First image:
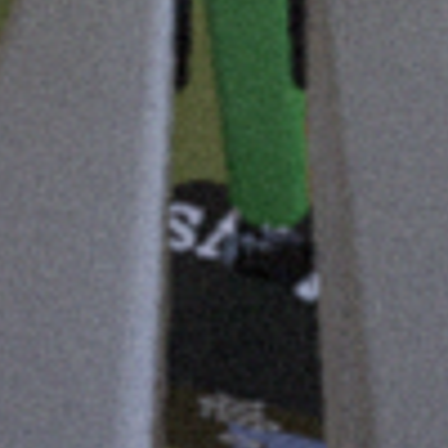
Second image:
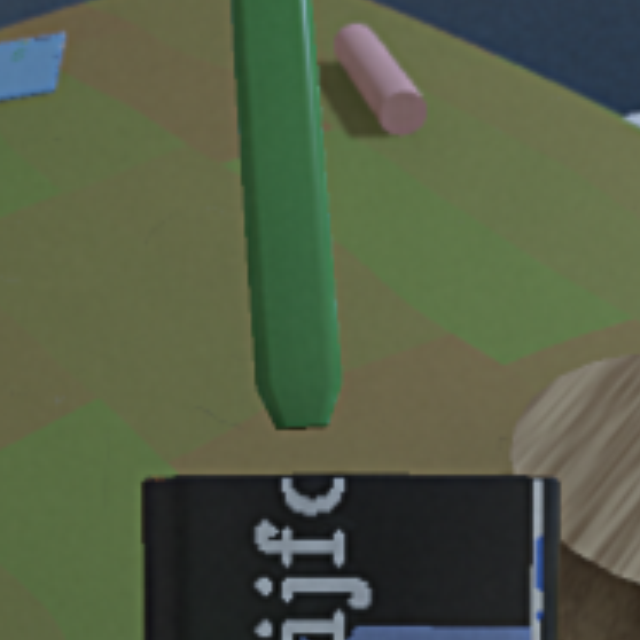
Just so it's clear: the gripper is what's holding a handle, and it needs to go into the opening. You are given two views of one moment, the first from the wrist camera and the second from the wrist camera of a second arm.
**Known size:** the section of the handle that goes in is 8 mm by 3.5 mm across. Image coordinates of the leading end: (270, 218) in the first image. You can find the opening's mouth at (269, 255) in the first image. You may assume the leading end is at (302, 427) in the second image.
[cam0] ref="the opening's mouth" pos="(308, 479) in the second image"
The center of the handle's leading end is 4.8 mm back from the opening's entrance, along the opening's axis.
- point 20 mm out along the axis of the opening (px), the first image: (274, 188)
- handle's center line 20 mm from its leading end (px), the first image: (262, 127)
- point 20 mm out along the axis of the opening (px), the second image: (309, 261)
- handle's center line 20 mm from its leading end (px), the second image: (287, 221)
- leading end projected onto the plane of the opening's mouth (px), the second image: (302, 480)
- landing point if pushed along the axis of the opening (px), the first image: (269, 233)

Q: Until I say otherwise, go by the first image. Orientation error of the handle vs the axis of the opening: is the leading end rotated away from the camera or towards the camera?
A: towards

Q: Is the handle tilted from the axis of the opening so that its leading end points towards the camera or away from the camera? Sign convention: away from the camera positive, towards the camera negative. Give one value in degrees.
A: -5

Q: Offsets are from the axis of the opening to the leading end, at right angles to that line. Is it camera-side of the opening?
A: No.

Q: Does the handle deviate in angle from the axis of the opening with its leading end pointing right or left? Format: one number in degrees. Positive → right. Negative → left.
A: 4

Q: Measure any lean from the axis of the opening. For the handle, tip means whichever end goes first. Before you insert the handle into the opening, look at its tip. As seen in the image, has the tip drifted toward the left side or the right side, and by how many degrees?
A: The right side, 4 degrees
